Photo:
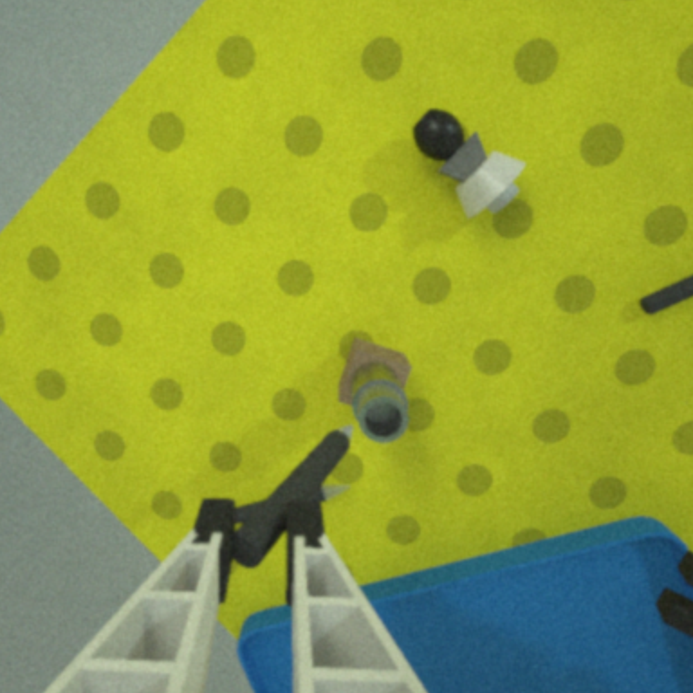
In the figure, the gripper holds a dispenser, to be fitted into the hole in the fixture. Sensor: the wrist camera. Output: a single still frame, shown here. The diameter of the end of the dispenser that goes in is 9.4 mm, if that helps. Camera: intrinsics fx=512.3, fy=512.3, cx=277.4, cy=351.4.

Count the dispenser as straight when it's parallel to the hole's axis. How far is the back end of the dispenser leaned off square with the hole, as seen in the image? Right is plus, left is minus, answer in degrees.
-18°

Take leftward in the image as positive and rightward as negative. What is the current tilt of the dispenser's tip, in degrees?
-18°

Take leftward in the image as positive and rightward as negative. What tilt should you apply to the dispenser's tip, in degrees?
18°

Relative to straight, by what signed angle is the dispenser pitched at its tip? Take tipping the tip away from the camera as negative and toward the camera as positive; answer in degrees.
-3°

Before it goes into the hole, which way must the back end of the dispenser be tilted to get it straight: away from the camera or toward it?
The back end must be tilted 3° away from the camera.

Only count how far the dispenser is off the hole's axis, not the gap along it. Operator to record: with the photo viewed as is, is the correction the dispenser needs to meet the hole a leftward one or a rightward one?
Rightward
